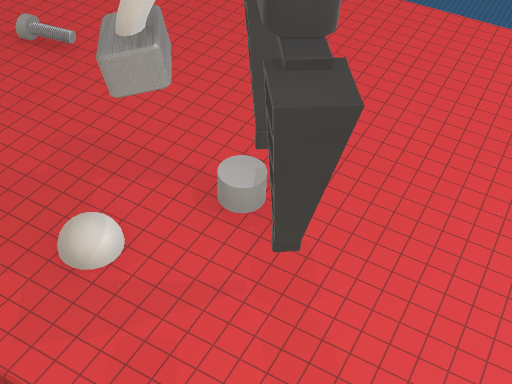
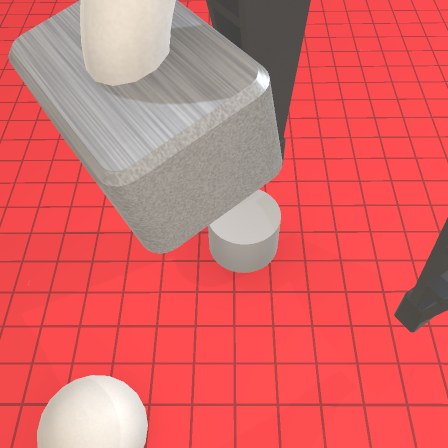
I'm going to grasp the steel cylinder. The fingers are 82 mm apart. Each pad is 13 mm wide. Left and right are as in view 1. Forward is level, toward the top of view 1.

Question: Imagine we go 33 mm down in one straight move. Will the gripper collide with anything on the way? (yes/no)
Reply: yes
